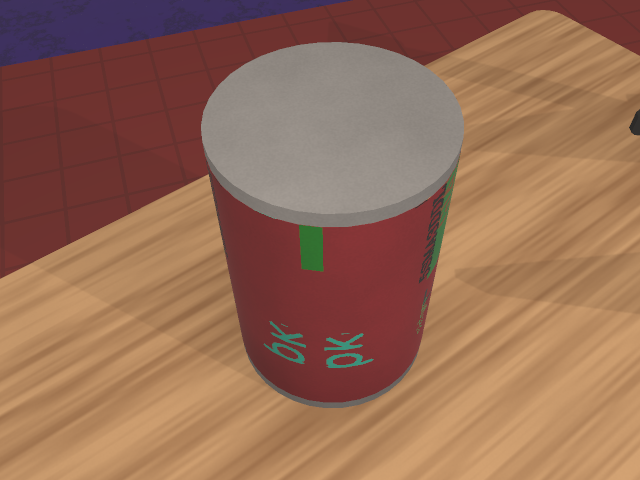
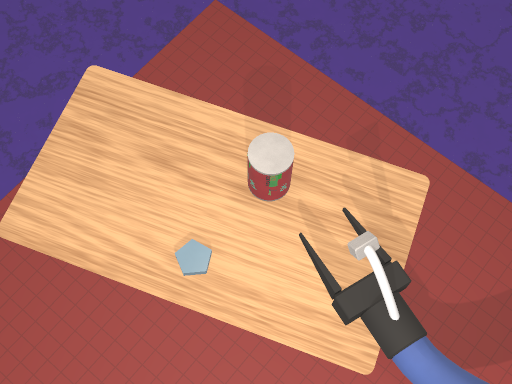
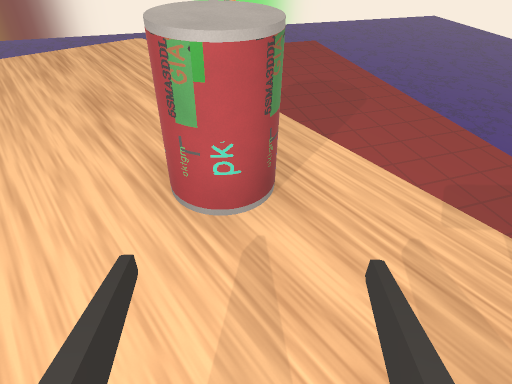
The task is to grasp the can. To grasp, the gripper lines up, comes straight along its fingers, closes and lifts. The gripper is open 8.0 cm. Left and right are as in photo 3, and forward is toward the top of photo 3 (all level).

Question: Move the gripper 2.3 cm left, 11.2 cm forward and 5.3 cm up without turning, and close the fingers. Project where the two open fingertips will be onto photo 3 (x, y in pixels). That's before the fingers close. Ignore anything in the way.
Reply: (131, 20) and (289, 24)

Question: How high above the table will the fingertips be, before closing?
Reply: 10.8 cm

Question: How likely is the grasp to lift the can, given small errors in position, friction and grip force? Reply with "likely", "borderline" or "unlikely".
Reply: likely
